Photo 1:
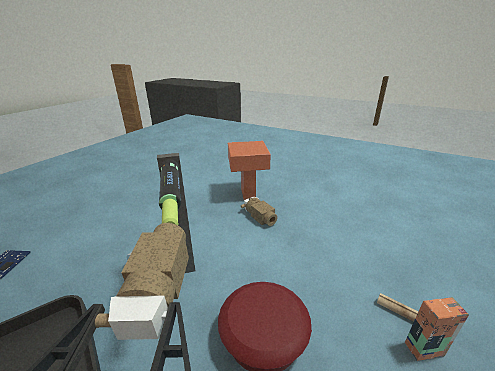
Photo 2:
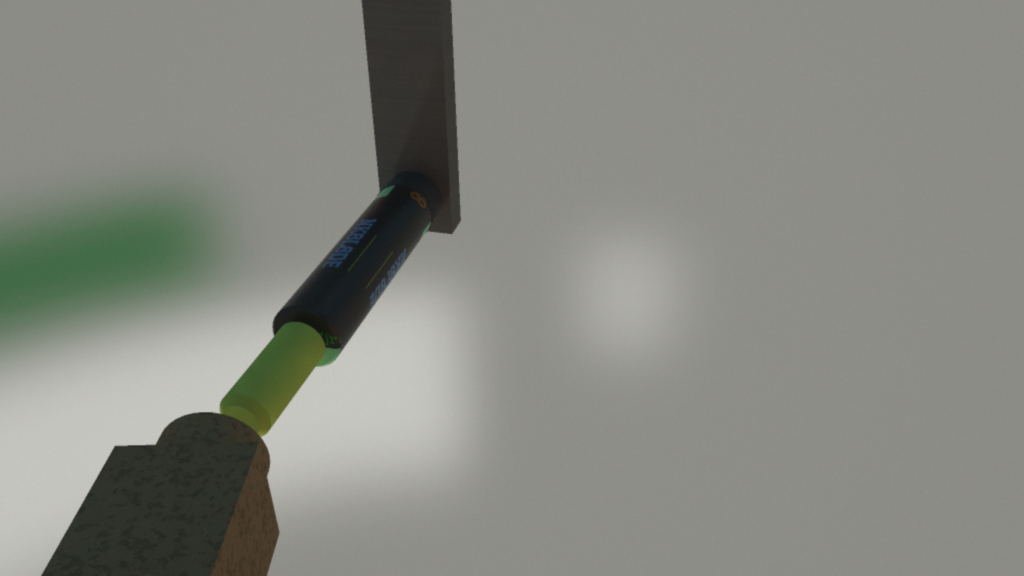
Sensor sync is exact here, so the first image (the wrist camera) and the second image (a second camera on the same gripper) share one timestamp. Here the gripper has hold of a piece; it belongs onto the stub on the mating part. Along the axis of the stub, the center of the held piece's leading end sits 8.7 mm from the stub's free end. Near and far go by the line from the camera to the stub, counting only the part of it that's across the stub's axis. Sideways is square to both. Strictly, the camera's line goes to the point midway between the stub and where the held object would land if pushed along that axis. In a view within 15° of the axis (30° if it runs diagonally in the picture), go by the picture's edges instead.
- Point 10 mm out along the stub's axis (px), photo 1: (170, 236)
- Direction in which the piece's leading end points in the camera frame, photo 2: [0.00, -0.51, 0.86]
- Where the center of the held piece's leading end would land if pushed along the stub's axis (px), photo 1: (169, 226)
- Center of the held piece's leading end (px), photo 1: (170, 235)
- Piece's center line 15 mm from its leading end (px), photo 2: (186, 521)
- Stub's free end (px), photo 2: (240, 421)
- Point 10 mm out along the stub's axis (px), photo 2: (210, 460)
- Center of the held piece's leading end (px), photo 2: (214, 454)
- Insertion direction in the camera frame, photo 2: [0.25, -0.52, 0.82]
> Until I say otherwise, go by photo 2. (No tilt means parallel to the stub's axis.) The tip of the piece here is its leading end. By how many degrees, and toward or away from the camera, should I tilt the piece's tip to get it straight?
10 degrees, toward the camera.
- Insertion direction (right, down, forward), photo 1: [-0.25, -0.46, 0.85]
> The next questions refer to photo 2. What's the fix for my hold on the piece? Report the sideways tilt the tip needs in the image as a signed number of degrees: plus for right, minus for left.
11°
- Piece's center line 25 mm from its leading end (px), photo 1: (157, 269)
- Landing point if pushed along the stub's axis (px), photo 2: (241, 421)
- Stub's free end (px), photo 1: (170, 225)
